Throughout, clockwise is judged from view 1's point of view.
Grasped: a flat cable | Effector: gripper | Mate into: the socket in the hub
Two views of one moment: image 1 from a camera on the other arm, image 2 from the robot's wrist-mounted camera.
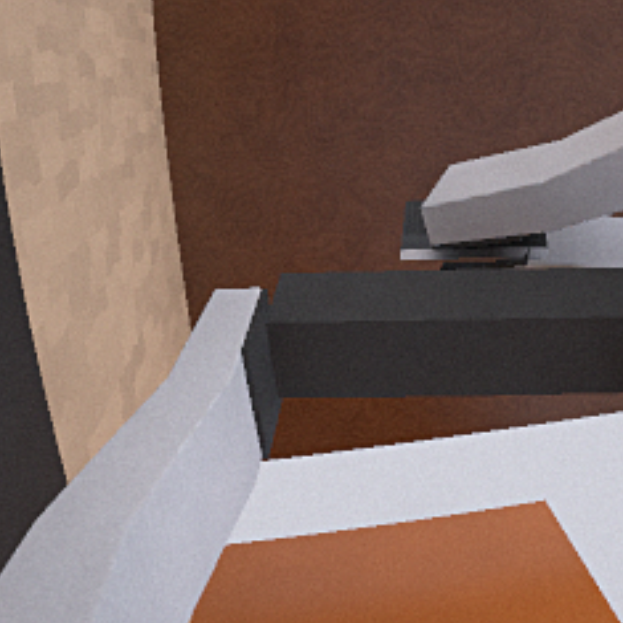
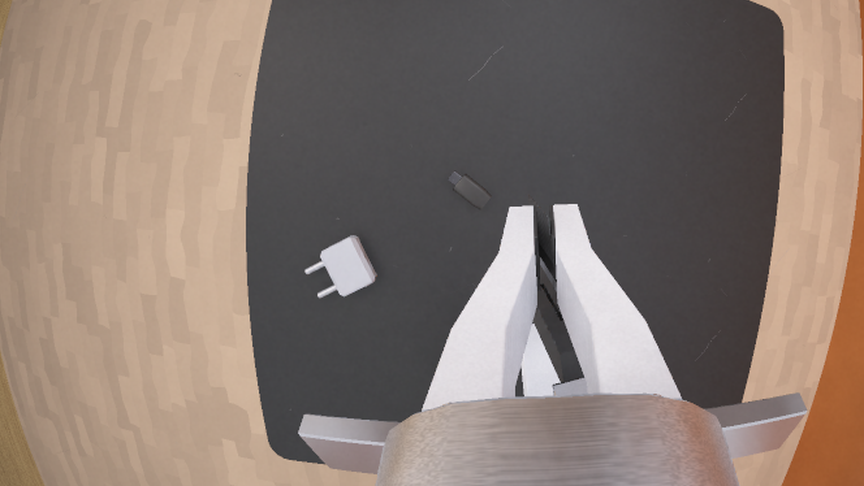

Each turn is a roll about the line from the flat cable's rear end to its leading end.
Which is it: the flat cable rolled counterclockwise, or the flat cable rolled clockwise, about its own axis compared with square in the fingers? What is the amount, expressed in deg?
13° clockwise
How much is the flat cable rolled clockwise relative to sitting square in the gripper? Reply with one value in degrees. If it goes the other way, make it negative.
13
